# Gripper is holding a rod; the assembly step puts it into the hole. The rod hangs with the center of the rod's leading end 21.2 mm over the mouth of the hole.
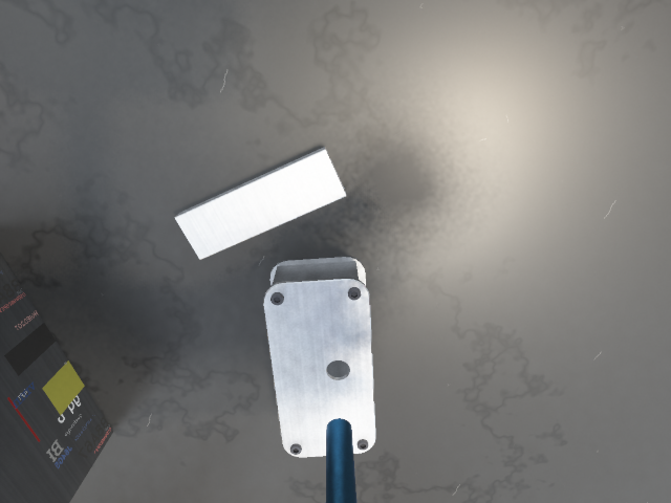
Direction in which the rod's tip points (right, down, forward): [-0.02, -0.34, 0.94]
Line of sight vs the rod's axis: 43.4°
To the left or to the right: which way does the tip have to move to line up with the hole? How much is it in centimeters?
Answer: 0.0 cm
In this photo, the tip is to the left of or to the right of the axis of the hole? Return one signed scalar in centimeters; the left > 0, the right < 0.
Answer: 0.0
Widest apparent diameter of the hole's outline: 24 px
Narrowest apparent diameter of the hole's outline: 20 px
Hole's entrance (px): [338, 370]
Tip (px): [339, 428]
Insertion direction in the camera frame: [-0.02, -0.34, 0.94]
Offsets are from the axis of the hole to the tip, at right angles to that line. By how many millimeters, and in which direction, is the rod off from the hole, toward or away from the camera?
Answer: 8 mm away from the camera
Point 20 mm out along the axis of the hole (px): [339, 407]
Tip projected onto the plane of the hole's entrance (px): [337, 387]
